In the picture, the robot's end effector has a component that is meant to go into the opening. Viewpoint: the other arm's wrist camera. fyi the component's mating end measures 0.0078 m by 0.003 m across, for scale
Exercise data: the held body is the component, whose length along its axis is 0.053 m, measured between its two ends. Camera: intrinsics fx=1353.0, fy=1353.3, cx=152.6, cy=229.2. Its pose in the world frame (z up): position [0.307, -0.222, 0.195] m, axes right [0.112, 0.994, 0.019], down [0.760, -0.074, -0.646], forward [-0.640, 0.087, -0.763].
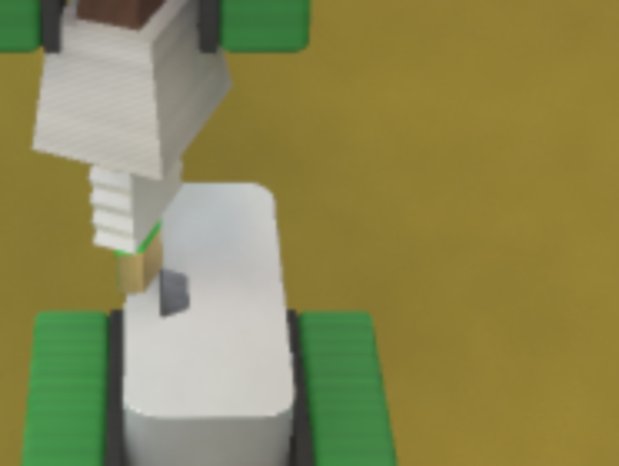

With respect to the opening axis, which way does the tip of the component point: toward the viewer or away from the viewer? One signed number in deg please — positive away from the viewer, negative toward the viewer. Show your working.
If it were straight, the component would be seen about 48° from end-on
It's seen about 50° from end-on
Its rear end leans 50 - 48 = 2° away from the viewer, so its tip points toward the viewer
Final answer: -2
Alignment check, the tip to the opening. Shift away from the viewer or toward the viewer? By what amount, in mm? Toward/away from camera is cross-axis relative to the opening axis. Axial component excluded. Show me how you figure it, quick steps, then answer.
Tip at (142, 276), opening at (174, 292)
Gap along the axis ≈ 0.3 mm
Pushed straight in, it lands at (142, 278)
Its miss has a component of 13.8 px away from the viewer
Scale that way ≈ 5.95 px/mm
Offset = 13.8 / 5.95 = 2.3 mm
Final answer: toward, 2.3 mm
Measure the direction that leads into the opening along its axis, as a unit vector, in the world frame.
[0.16, 0.00, -0.99]
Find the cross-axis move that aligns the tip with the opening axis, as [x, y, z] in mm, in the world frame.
[2.7, 3.3, 0.5]
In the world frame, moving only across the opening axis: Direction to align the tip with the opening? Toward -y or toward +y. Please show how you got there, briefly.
Move to the right ≈ 3.6 mm, along [0.12, 0.99, 0.02]
Move away from the viewer ≈ -2.3 mm, along [-0.98, 0.12, -0.16]
y: 3.6 × 0.99 + -2.3 × 0.12 = 3.3 mm
Final answer: +y
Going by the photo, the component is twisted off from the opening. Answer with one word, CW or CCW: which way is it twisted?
CW
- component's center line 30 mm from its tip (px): (132, 50)
